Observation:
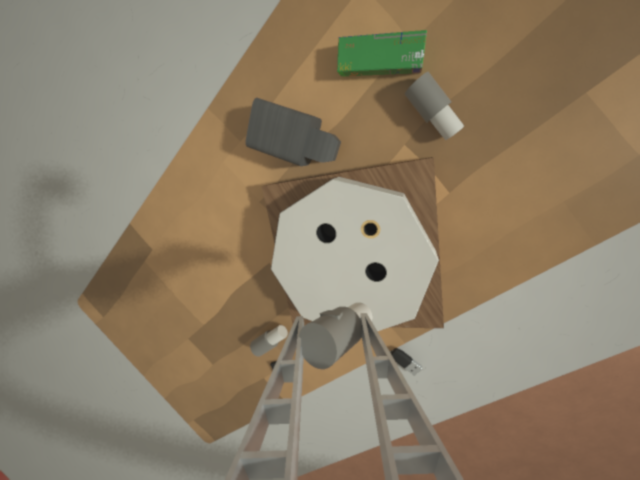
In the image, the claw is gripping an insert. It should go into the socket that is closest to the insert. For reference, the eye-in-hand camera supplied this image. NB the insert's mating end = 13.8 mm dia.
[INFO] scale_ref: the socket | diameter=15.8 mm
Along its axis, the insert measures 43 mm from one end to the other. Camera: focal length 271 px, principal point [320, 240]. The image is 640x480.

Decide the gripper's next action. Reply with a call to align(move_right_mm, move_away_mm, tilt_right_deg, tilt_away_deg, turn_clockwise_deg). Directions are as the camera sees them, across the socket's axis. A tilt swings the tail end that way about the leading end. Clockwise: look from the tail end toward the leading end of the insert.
align(2.6, 2.6, 18, 9, 0)
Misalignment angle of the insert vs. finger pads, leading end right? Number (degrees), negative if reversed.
32
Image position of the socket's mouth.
[375, 272]
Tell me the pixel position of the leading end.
[360, 314]
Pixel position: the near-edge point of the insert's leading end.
[364, 303]
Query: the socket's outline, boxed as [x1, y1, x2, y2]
[365, 262, 386, 281]
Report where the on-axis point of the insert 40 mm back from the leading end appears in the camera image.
[321, 342]
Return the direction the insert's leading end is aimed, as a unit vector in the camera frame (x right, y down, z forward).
[0.54, -0.07, 0.84]
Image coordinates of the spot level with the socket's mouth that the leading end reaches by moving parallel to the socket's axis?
[373, 268]
